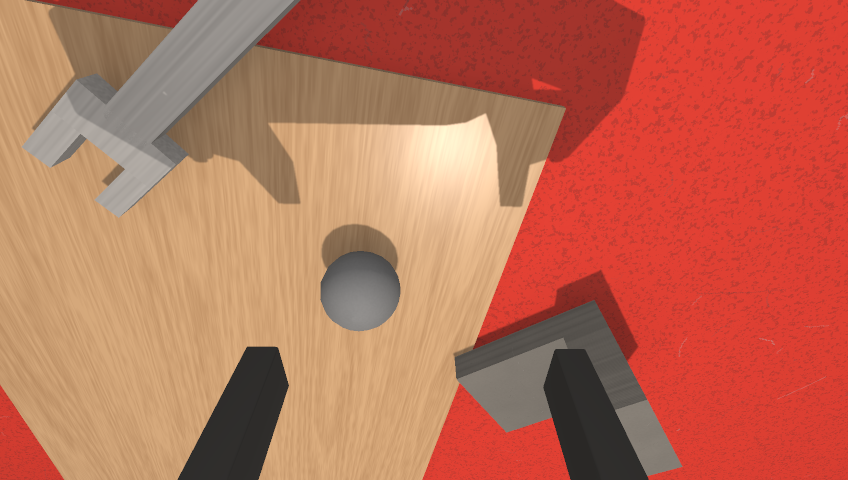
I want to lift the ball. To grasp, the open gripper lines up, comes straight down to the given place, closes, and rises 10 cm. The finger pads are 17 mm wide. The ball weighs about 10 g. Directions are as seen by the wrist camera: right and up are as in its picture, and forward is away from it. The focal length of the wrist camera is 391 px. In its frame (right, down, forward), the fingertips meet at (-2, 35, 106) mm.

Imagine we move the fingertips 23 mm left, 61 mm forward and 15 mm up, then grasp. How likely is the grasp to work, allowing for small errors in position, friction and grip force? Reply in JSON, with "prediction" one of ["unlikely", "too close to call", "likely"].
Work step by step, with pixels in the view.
Open fingertips: (281, 286) and (450, 287)
Their height above the table: 8 mm
Way in: clear.
The fingers overlap it by 24 mm from their tips.
Width at the pads: 31 mm
Once gripped, the pads press on it head-on.
Weight: about 10 g
Center of mass: (360, 290), 5 mm horizontally from the middle of where it's gripped
The pads can hold that.
Answer: {"prediction": "likely"}
